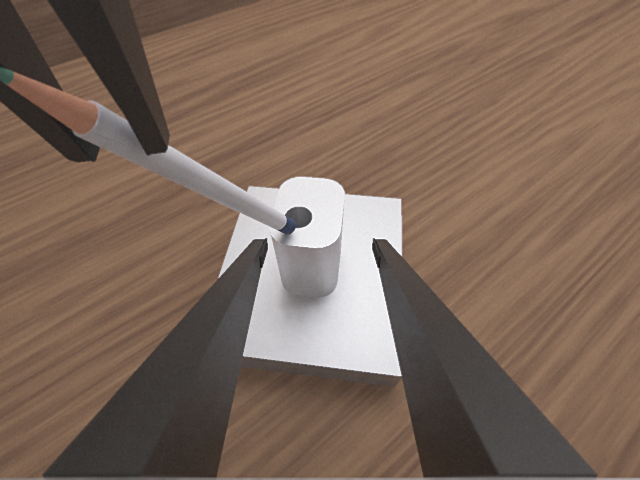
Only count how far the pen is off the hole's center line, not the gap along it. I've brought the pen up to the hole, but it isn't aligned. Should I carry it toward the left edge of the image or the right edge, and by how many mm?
The right edge, 5 mm

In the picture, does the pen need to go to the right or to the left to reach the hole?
It needs to go to the right.

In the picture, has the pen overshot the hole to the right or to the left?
It has overshot to the left.

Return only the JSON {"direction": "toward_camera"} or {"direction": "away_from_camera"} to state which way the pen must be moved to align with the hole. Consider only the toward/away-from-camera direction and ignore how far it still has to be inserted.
{"direction": "away_from_camera"}

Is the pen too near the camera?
Yes

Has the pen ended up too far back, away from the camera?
No

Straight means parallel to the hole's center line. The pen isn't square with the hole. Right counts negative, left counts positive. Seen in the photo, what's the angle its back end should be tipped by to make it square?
-21°

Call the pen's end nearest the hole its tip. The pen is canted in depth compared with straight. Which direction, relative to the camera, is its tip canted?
Away from the camera

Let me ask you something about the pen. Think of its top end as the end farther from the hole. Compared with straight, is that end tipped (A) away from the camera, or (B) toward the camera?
B
